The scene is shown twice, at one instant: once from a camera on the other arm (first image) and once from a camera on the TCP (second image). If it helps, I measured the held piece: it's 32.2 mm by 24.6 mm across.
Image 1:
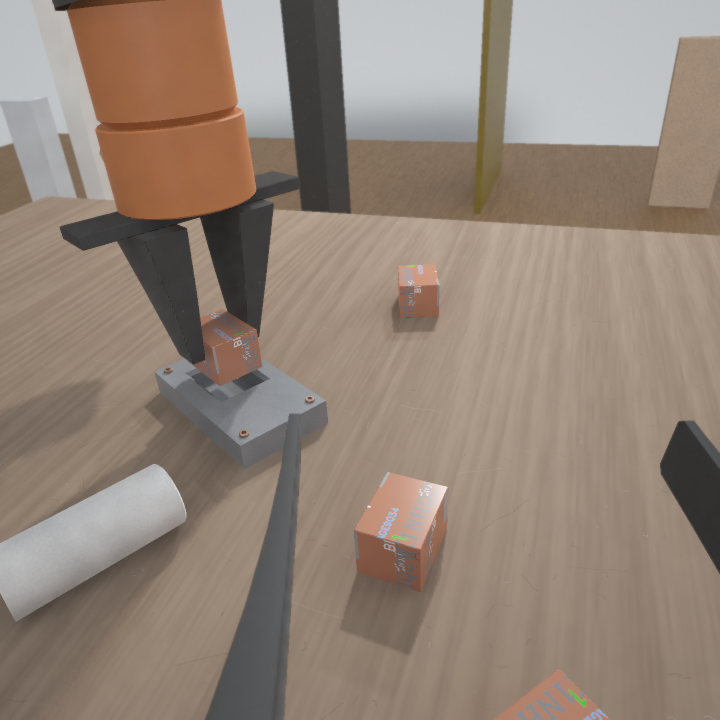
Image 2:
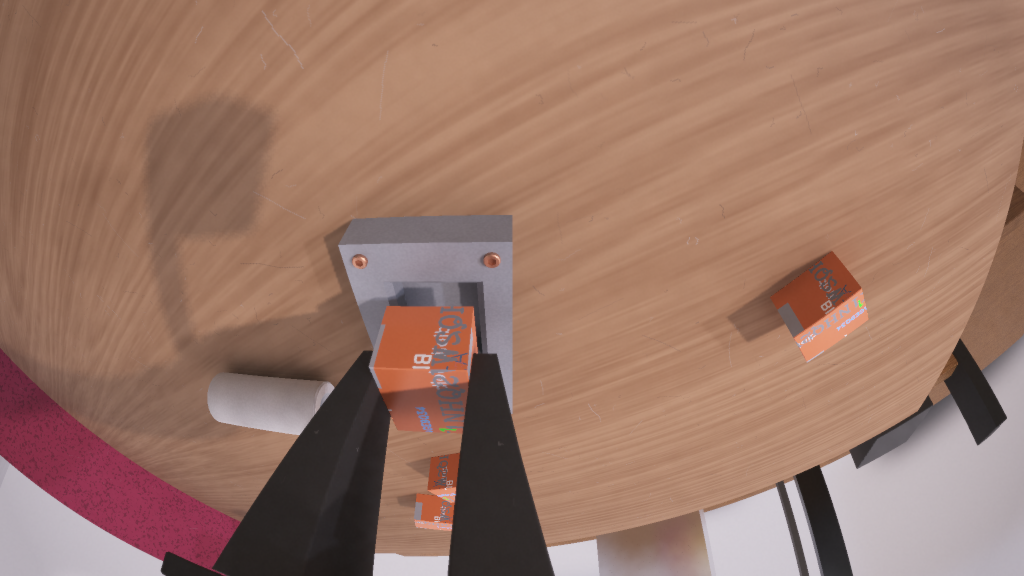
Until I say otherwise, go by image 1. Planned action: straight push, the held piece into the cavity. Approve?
Yes. It's lined up and straight, so push it straight in.
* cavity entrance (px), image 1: (226, 376)
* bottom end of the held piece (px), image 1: (224, 364)
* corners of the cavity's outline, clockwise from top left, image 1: (189, 373), (231, 355), (264, 378), (221, 399)
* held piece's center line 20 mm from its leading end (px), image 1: (218, 330)
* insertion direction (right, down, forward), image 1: [0.05, 0.85, 0.52]
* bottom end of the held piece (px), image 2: (436, 343)
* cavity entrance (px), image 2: (439, 326)
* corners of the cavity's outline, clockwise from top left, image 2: (390, 286), (476, 286), (482, 358), (410, 357)
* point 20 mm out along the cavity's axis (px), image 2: (431, 377)
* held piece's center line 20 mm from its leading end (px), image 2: (428, 399)
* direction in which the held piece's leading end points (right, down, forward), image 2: [0.00, -0.67, 0.75]
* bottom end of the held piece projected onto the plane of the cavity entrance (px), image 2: (439, 326)
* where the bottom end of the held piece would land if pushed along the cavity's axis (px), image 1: (227, 376)
